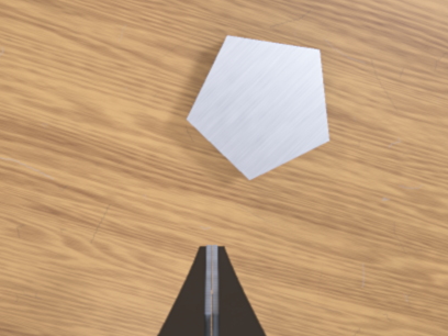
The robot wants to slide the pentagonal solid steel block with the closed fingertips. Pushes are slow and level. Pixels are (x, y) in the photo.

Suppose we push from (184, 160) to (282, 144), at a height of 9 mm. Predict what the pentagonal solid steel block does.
It slides, and turns counterclockwise by about 40° (seen from above).
